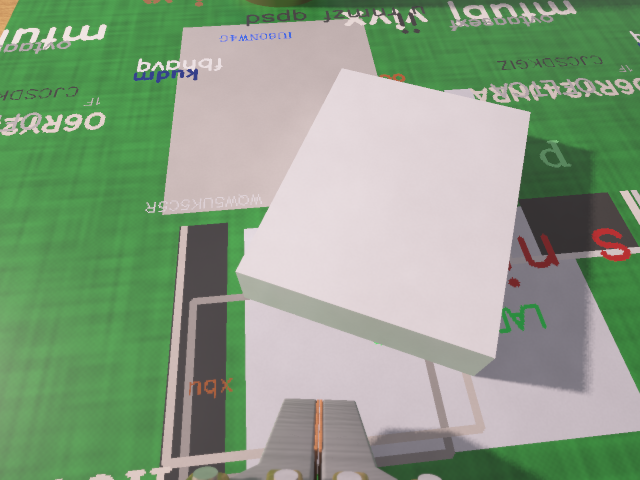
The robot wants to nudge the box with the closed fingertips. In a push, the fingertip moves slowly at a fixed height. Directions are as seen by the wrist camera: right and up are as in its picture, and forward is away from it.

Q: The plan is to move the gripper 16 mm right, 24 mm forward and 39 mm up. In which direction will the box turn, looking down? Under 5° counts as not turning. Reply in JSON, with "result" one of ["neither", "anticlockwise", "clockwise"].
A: {"result": "neither"}

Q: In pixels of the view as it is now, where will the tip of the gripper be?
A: (364, 289)

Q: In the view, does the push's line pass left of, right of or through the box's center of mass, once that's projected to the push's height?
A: Through it
